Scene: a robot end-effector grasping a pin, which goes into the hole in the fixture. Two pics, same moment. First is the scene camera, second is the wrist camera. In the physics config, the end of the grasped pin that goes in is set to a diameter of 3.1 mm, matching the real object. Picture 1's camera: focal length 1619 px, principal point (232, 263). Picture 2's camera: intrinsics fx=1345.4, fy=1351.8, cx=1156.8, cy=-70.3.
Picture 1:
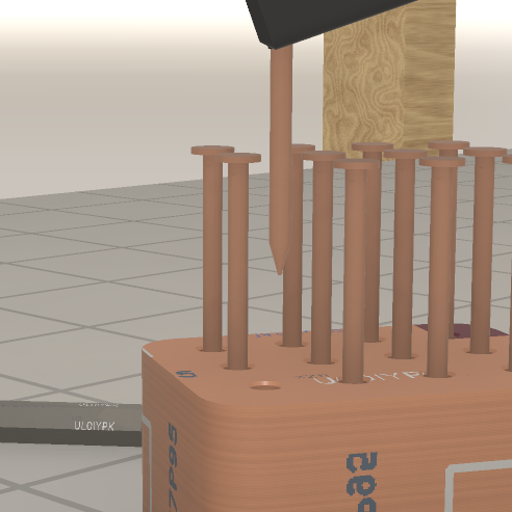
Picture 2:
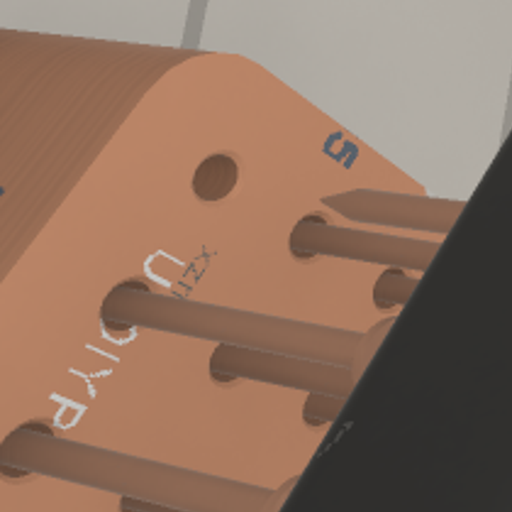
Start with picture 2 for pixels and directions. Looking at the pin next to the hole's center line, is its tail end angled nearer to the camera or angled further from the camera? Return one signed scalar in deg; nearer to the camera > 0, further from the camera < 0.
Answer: 1
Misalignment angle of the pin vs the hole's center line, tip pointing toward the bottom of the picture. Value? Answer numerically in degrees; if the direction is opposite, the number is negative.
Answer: 1
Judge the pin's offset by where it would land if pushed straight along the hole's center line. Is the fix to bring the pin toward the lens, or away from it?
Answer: Away from the lens, 2 mm.
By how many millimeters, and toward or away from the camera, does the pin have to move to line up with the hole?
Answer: 2 mm away from the camera.
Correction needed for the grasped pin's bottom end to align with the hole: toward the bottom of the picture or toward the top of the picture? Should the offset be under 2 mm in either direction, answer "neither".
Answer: neither
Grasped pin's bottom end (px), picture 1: (279, 275)
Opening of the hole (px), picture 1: (265, 385)
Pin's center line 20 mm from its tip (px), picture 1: (280, 136)
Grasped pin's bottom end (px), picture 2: (322, 200)
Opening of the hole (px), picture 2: (219, 178)
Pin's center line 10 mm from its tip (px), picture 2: (401, 210)
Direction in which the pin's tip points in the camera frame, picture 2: [-0.95, -0.03, 0.32]
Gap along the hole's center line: 17 mm
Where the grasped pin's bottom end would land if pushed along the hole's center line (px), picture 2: (195, 180)
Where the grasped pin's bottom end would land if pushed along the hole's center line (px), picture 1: (278, 388)
